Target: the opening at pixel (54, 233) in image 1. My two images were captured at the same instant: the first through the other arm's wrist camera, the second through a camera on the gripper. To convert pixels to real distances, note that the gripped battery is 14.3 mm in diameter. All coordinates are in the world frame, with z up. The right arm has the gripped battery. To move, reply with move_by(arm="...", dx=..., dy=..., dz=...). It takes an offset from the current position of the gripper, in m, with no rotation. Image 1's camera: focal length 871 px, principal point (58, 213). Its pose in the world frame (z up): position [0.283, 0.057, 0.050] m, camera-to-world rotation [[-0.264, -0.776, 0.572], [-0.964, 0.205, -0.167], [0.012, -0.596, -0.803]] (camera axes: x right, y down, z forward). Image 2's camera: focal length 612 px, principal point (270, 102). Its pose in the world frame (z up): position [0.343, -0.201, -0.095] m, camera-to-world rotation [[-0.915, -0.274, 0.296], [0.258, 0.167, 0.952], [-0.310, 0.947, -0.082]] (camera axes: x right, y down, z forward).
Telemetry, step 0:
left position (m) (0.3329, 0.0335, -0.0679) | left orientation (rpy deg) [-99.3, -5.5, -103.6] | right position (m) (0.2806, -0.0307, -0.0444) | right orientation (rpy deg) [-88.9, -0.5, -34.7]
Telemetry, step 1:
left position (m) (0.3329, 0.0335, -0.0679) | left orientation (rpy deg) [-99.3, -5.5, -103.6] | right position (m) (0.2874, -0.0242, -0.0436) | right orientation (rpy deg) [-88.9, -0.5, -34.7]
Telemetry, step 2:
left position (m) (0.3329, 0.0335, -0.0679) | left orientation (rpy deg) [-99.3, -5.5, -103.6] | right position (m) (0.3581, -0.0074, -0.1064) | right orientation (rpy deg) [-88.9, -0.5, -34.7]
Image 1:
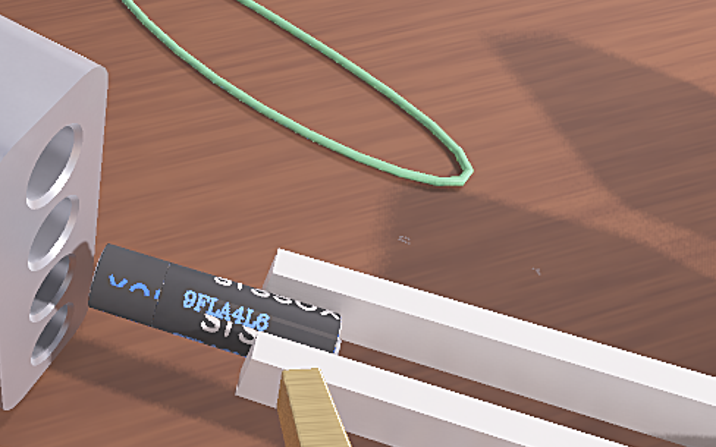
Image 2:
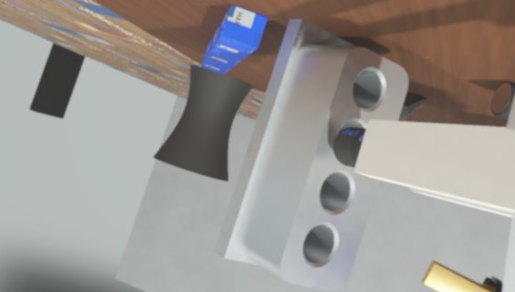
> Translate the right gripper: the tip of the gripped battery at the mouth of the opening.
move_by(arm="right", dx=0.0010, dy=0.0094, dz=0.0174)

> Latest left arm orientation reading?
[-99.3, -5.5, -103.6]
